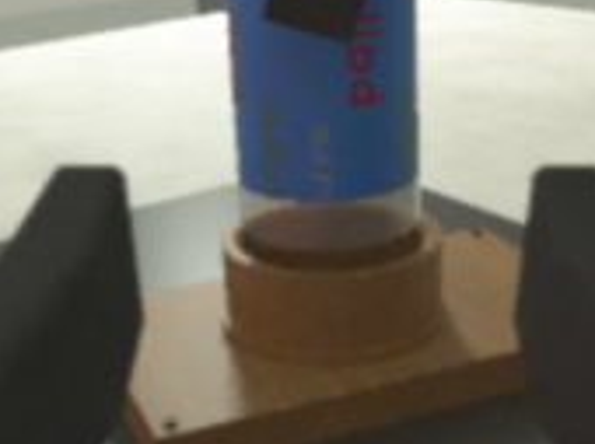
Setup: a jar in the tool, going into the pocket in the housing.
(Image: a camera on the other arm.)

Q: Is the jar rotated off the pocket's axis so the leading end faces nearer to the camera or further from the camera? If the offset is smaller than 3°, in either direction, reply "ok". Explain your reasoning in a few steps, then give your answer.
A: If it were straight, the jar would be seen about 70° from end-on
It's seen about 71° from end-on
Its top leans 71 - 70 = 1° further from the camera, so its leading end points nearer to the camera
Final answer: ok

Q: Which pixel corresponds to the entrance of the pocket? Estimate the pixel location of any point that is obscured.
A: (331, 233)

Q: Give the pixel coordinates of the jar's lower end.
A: (330, 223)

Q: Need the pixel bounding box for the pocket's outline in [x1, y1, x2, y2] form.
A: [239, 202, 423, 268]

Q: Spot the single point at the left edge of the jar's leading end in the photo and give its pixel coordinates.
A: (248, 226)

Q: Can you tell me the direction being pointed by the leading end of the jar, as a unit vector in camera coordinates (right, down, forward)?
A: [0.04, 0.92, 0.39]

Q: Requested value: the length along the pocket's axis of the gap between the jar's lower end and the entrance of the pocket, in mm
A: 6.7 mm

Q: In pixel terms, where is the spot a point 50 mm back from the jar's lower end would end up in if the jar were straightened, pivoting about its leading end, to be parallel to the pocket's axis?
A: (325, 54)

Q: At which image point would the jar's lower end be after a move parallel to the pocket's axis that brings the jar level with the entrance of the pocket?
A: (331, 244)

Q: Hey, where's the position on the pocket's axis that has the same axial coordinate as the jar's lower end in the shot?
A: (331, 212)
